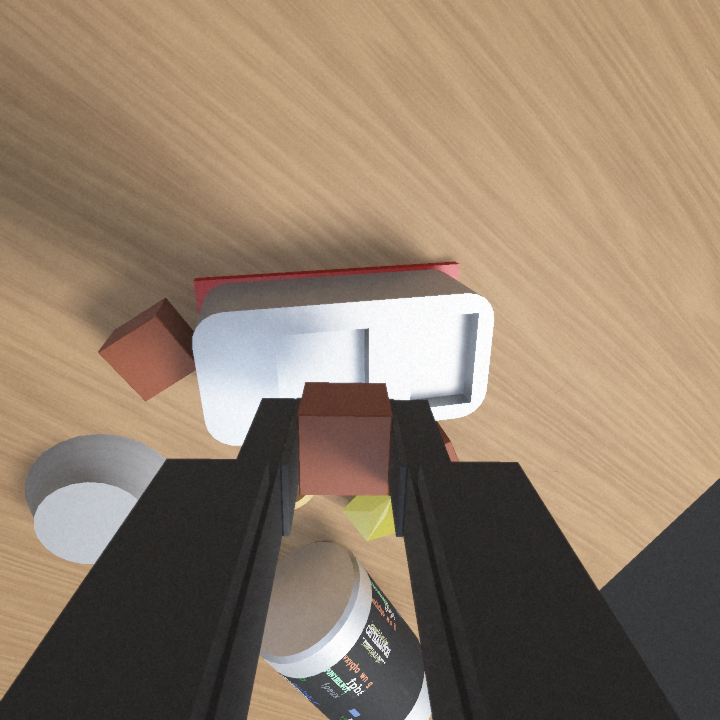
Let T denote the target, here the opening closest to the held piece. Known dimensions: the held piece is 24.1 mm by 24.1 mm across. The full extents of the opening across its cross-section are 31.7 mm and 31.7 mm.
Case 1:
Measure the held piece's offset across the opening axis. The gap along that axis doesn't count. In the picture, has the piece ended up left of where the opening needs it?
No
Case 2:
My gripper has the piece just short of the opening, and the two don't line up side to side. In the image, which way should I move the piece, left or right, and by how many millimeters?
Left, 1.8 mm
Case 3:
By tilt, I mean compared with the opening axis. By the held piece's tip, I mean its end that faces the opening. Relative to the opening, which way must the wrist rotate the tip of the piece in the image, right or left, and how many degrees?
Left, 9 degrees
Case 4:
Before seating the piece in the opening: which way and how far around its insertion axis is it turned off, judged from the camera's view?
clockwise 3°
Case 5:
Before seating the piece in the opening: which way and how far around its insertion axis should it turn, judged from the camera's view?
counterclockwise 3°
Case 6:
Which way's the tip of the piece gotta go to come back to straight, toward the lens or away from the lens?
Toward
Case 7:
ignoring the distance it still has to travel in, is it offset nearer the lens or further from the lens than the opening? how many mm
further from the lens, 4.6 mm
